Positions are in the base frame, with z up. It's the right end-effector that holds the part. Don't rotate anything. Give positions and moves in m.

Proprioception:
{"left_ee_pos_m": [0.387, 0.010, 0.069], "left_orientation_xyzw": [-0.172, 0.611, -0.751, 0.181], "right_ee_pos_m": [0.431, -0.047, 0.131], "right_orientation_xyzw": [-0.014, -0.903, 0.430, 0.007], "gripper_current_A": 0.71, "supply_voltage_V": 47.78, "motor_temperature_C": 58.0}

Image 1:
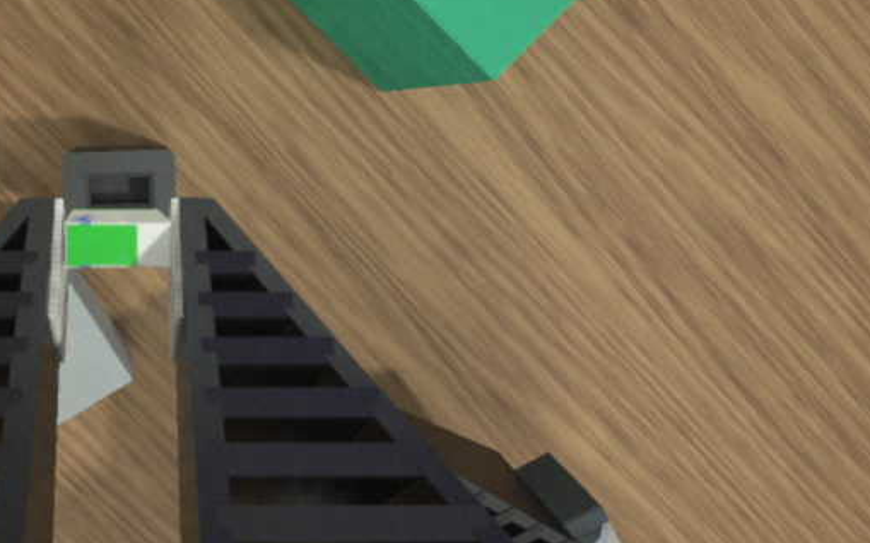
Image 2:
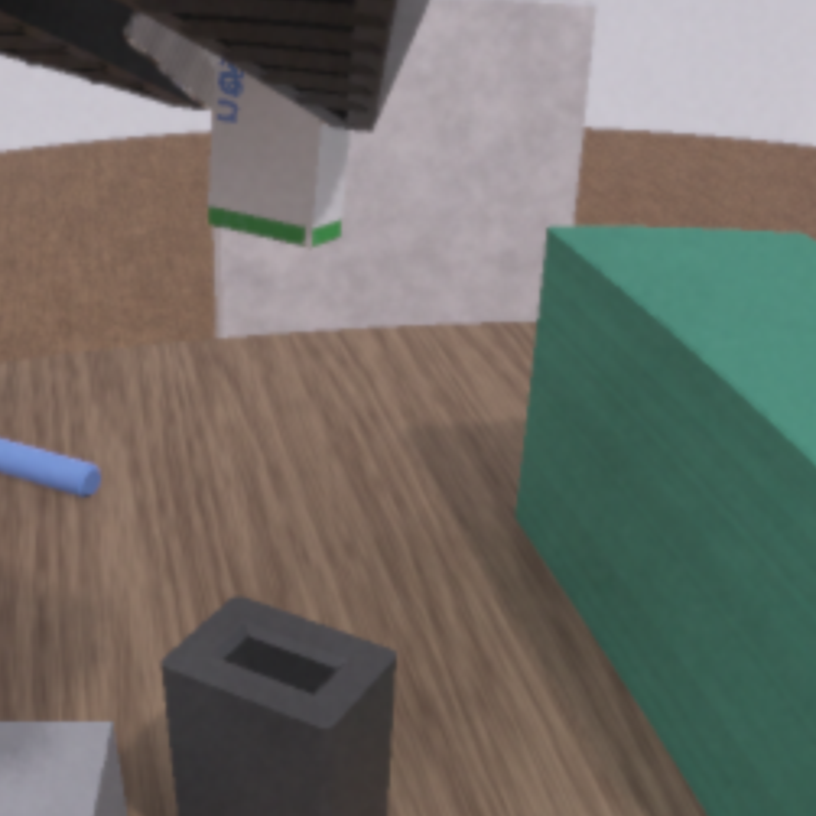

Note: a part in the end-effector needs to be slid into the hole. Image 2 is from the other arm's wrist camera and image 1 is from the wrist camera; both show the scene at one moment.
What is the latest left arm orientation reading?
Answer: [-0.172, 0.611, -0.751, 0.181]
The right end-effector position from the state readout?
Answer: [0.431, -0.047, 0.131]
